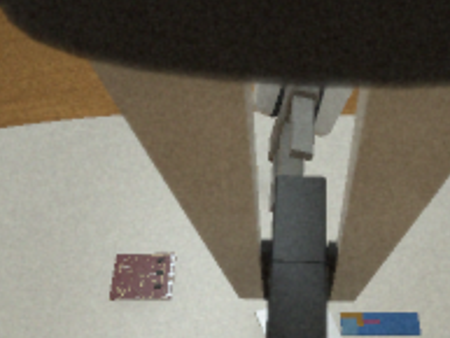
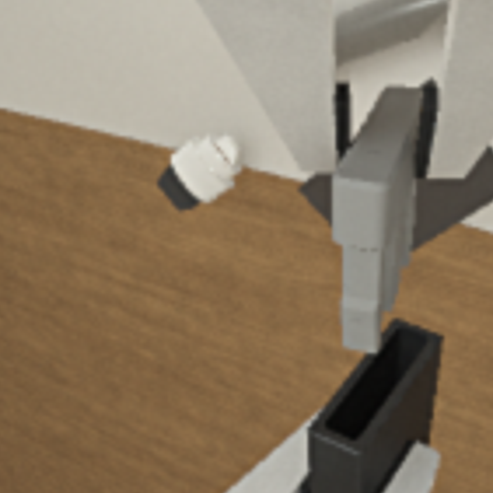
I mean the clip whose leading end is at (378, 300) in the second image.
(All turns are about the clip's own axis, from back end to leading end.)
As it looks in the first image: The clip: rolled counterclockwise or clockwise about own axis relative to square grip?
counterclockwise
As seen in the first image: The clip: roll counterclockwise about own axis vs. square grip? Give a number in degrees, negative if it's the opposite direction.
+13
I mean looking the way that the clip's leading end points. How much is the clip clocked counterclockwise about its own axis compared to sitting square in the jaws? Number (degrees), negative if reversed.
-13
